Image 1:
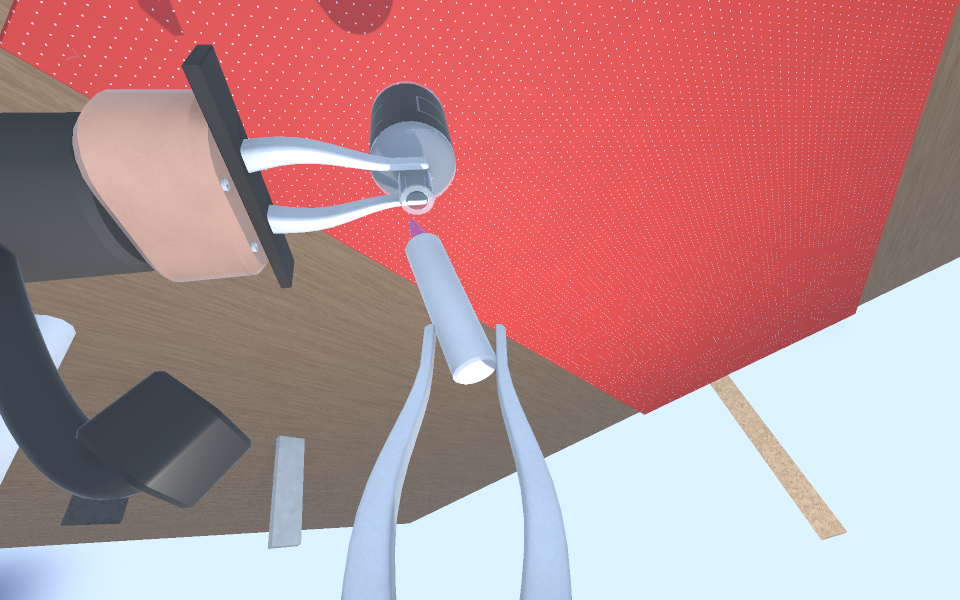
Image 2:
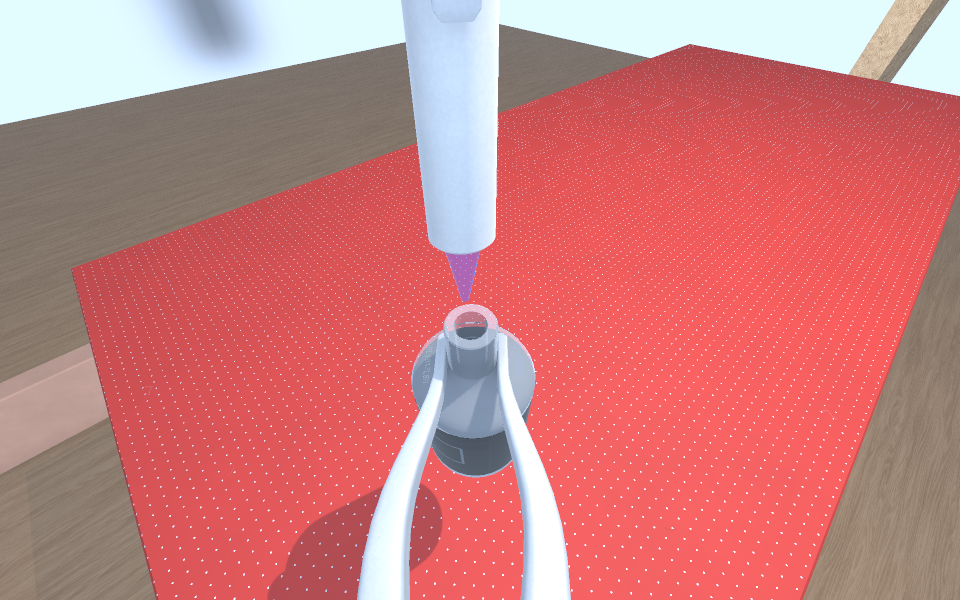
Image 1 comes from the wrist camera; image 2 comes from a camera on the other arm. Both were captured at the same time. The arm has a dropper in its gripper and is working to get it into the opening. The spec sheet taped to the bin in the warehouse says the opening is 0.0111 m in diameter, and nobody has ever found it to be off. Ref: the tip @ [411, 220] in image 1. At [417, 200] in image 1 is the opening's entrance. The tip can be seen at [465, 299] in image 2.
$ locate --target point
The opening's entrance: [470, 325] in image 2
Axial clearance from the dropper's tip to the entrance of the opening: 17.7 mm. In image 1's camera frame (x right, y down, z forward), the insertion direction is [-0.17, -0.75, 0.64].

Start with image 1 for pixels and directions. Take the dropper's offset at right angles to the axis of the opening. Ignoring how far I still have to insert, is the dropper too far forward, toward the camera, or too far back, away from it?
It's too far forward.
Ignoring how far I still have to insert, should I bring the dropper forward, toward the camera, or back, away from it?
I should bring it back.
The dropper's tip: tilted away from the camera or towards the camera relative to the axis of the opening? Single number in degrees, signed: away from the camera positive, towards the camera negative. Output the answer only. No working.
0
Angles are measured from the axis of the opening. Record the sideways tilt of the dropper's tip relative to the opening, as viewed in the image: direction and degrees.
Left, 12°
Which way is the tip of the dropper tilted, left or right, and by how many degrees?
Left, 12 degrees
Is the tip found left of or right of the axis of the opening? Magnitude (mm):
left, 3.4 mm
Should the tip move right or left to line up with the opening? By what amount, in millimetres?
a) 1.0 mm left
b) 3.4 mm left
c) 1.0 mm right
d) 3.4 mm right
d
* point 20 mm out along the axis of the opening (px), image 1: [419, 224]
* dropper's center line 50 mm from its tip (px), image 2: [455, 100]
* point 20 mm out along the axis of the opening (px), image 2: [468, 284]
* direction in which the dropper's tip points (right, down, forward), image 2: [0.01, 0.77, 0.64]
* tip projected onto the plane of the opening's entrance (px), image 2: [467, 334]
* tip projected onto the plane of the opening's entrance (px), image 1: [410, 199]
